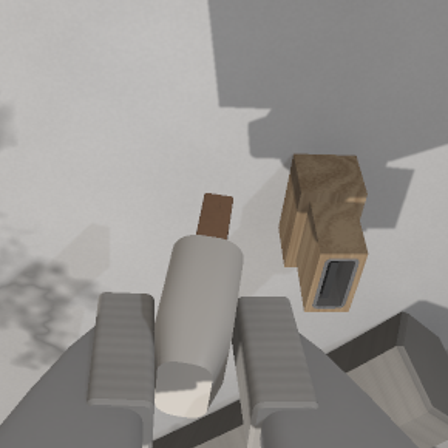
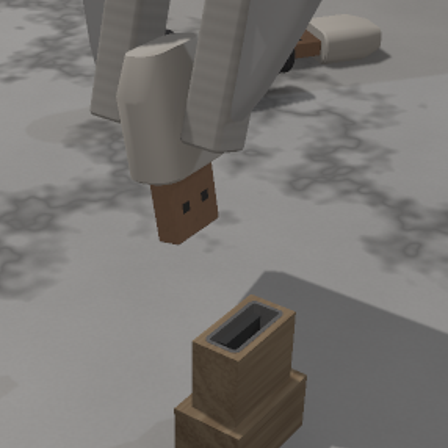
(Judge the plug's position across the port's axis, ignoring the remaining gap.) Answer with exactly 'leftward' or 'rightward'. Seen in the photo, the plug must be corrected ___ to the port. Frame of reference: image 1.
rightward
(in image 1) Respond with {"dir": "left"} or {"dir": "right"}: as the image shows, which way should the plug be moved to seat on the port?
{"dir": "right"}
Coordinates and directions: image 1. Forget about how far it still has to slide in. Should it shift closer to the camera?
No
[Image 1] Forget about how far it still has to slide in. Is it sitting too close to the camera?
Yes
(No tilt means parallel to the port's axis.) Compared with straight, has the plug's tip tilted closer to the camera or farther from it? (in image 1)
Farther from the camera.
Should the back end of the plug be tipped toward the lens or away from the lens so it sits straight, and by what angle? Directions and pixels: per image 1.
Away from the lens, 2.4°
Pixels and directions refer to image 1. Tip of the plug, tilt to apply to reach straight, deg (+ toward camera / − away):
2.4°
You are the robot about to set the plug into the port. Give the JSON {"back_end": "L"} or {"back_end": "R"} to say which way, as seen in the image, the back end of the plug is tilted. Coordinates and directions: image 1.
{"back_end": "L"}
